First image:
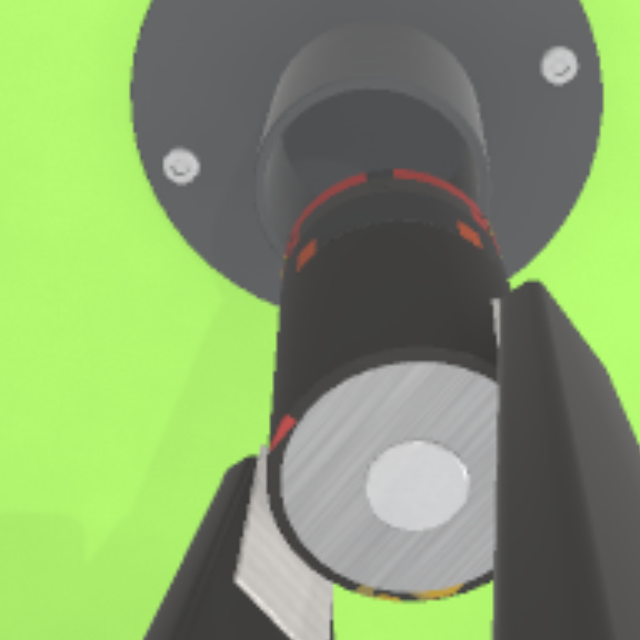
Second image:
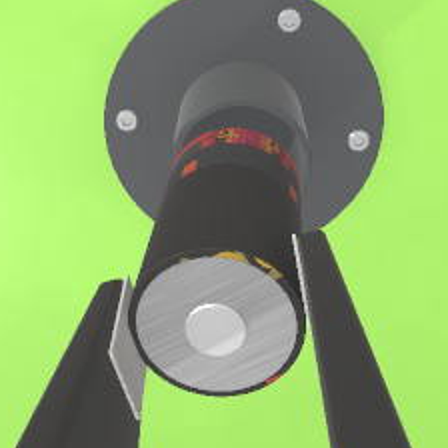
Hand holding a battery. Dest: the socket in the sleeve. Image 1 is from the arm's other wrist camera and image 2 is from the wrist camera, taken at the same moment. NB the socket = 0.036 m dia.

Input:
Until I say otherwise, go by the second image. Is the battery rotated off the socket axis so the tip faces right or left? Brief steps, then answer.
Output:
Tip at (234, 189)
50 mm back along its center line: (220, 295)
If it were straight, that would be at (233, 293)
The difference has a component of 13.9 px left
At about 5.11 px/mm, that's 13.9 / 5.11 = 2.7 mm
Its back end leans asin(2.7 / 50) = 3° that way, so its tip points right
Answer: right
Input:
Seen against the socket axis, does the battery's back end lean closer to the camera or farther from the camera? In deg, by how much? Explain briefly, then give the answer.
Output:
If it were straight, the battery would be seen about 24° from end-on
It's seen about 25° from end-on
Its back end leans 25 - 24 = 1° farther from the camera, so its tip points closer to the camera
Answer: 1° farther
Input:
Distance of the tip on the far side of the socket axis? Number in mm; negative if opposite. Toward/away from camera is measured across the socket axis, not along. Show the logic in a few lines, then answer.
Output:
The second image: tip at (234, 189), socket at (241, 167)
The first image: tip at (391, 272), socket at (371, 193)
Let g be the gap along the axis, d the offset away from the second image's camera, and s the offset to the right in the second image
s ≈ -1.9 mm
In the second image it looks 5.4 mm out along the axis: 0.38 g + 0.92 d + 0.01 s = 5.4
In the first image it looks 11.8 mm out along the axis: 0.35 g - 0.85 d + 0.39 s = 11.8
Solving: g = 25.0 mm, d = -4.4 mm
Answer: -4.4
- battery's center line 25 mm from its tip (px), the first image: (399, 342)
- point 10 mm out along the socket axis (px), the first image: (370, 215)
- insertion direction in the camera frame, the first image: [0.01, -0.46, 0.89]
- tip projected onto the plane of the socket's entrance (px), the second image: (234, 152)
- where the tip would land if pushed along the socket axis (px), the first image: (392, 212)
